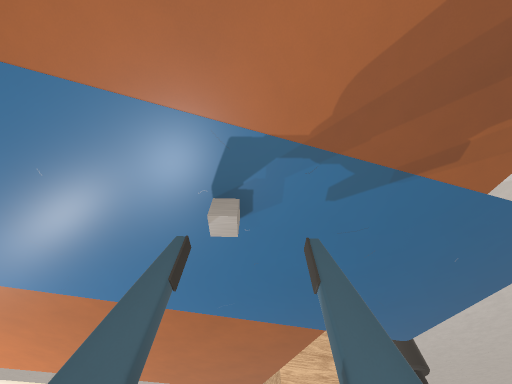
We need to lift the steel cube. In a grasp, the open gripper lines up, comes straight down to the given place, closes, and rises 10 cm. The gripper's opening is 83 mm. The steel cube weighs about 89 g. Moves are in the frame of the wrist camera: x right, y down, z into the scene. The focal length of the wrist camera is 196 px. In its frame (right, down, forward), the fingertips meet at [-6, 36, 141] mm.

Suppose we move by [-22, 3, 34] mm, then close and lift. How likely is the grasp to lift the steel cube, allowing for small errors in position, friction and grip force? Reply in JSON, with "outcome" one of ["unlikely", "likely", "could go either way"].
{"outcome": "unlikely"}

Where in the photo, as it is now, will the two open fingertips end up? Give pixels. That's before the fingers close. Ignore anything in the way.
[178, 234] and [271, 236]

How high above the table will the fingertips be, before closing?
12 mm

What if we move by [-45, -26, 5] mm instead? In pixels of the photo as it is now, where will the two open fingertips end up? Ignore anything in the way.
[131, 204] and [242, 206]

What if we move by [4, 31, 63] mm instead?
[214, 256] and [293, 257]

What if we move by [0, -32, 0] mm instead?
[190, 197] and [304, 199]

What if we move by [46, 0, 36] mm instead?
[254, 231] and [346, 232]

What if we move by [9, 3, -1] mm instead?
[202, 246] and [317, 248]

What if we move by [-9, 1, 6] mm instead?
[180, 240] and [290, 242]

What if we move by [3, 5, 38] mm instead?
[207, 236] and [298, 238]
